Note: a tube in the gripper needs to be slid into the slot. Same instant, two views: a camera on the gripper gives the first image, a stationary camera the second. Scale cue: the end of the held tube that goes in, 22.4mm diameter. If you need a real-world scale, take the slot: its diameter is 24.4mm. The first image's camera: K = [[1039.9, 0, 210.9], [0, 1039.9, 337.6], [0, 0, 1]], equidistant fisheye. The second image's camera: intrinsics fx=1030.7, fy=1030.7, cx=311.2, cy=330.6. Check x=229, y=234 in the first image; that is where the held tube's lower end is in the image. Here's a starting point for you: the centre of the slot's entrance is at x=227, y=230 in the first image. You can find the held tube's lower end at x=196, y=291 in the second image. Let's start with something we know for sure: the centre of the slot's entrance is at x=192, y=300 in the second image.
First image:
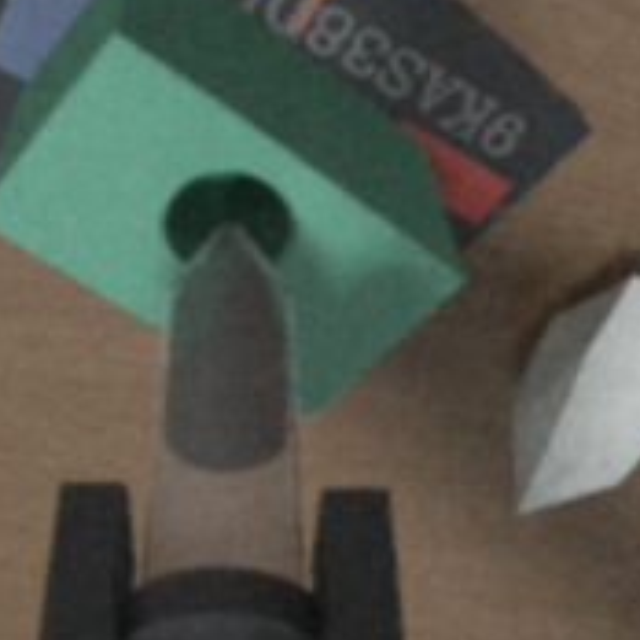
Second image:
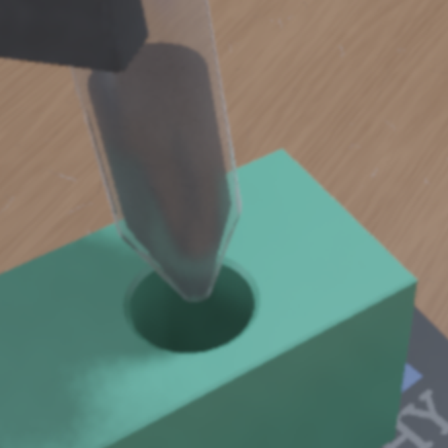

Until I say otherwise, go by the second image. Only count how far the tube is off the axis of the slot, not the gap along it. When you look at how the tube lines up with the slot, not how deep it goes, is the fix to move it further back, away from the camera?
Yes

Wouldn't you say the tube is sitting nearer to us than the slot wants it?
Yes

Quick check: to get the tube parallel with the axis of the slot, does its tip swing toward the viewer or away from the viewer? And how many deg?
3 deg away

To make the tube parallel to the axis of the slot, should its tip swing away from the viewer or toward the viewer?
away

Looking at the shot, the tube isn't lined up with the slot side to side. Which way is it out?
Right
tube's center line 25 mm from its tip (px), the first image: x=227, y=328
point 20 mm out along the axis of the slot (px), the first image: x=227, y=293
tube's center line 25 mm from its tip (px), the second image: x=173, y=190
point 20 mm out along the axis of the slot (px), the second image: x=184, y=227
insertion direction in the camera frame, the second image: [-0.02, 0.64, 0.77]
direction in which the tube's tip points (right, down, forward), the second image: [0.07, 0.67, 0.74]
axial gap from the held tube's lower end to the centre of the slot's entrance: 3.6 mm
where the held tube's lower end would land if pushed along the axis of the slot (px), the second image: x=197, y=303
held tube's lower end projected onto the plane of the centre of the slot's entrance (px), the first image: x=229, y=224
